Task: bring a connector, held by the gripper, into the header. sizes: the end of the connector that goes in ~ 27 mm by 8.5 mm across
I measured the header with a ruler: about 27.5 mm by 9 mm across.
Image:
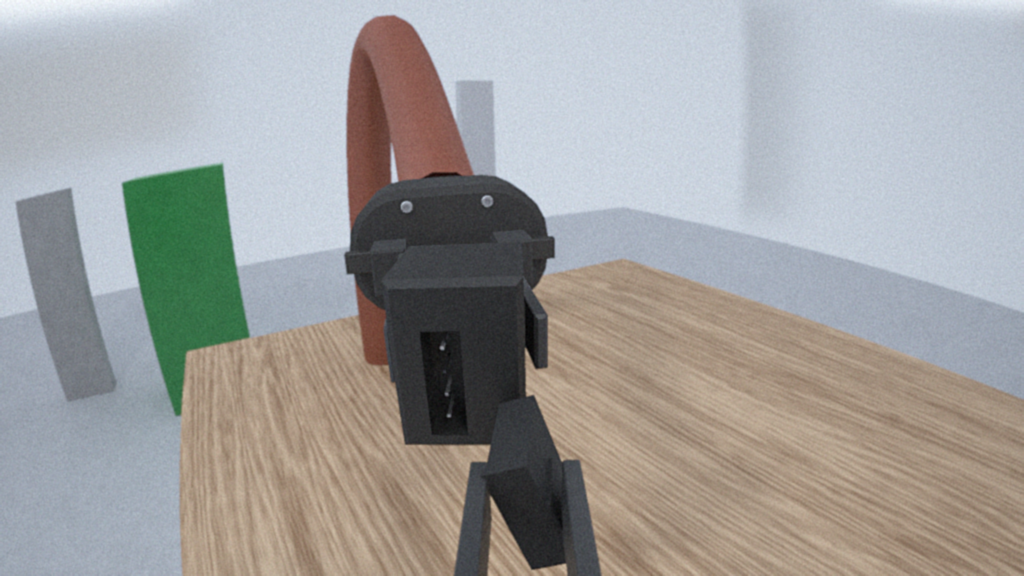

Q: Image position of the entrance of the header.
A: [444, 386]
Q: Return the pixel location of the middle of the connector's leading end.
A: [536, 443]
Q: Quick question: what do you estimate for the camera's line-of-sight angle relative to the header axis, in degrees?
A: 31 deg
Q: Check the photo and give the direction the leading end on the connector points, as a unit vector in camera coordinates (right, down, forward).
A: [0.10, -0.32, 0.94]
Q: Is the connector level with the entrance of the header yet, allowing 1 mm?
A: yes
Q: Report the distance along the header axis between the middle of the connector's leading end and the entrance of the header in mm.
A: 0.8 mm
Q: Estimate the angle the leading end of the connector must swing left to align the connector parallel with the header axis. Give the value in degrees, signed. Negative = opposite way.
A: 5
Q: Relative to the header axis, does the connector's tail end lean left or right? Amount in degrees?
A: left, 5 deg
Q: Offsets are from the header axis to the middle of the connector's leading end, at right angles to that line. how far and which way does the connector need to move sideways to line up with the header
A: 22.4 mm left
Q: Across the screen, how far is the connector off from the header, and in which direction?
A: 22.4 mm to the right
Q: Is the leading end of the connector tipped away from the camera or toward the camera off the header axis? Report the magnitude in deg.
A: toward, 1 deg
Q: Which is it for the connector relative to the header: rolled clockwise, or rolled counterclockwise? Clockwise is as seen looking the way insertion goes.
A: counterclockwise
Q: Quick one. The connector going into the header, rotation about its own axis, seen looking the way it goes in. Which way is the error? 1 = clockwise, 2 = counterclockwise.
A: 2
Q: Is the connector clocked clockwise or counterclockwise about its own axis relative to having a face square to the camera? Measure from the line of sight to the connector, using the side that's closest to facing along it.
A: counterclockwise
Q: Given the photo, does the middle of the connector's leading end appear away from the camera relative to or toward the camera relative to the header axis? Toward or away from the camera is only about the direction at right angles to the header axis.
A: away
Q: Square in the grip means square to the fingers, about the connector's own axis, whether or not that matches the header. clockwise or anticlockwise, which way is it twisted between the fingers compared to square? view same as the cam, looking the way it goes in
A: anticlockwise
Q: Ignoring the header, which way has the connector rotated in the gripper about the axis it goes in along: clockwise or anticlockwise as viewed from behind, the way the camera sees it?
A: anticlockwise
